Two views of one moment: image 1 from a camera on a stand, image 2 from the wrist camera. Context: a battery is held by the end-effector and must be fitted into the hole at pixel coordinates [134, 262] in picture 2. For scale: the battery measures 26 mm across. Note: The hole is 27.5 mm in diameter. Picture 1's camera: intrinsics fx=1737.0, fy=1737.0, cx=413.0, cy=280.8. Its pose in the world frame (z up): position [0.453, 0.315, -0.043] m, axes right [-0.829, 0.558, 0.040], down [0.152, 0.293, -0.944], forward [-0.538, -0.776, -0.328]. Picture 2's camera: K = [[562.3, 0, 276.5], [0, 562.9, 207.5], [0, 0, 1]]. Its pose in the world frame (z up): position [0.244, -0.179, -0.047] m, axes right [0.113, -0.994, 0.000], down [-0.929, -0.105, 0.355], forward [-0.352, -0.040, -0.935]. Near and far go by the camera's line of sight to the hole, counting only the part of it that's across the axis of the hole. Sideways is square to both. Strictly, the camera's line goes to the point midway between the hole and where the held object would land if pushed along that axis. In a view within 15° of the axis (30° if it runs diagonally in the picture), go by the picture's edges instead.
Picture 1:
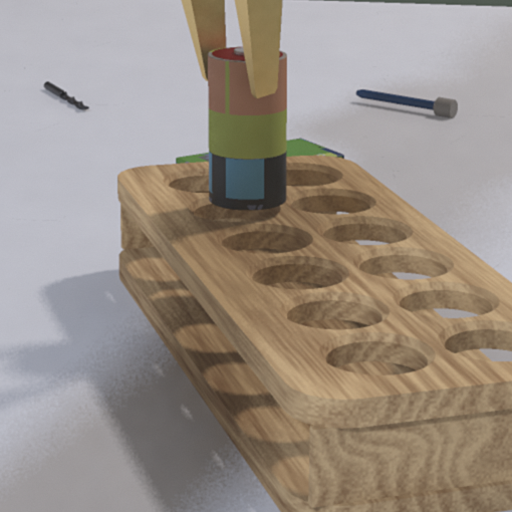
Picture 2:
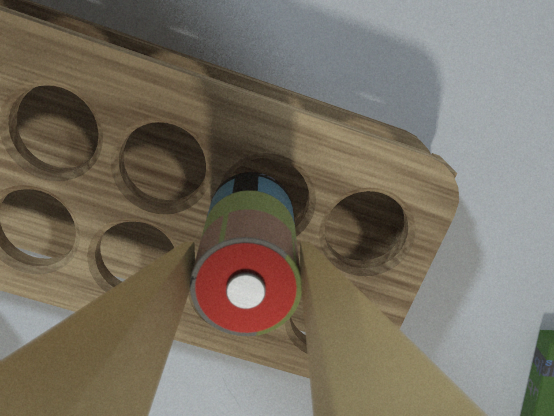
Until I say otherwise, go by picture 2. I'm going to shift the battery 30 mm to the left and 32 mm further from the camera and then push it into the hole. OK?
Yes. It's already straight, so go ahead.
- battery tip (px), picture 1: [247, 200]
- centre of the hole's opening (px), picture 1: [365, 230]
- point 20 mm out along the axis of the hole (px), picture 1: [367, 171]
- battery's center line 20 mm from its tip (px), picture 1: [247, 142]
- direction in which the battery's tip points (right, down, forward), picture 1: [-0.03, 0.95, 0.32]
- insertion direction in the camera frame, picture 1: [-0.04, 0.94, 0.33]
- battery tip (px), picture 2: [251, 211]
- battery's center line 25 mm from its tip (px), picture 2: [249, 244]
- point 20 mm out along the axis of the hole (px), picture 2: [119, 291]
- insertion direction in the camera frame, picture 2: [0.00, -0.35, 0.94]
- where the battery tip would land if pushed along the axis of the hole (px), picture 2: [251, 207]
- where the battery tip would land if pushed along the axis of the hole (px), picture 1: [247, 210]

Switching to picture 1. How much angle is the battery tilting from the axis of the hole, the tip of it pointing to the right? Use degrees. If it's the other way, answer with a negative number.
1
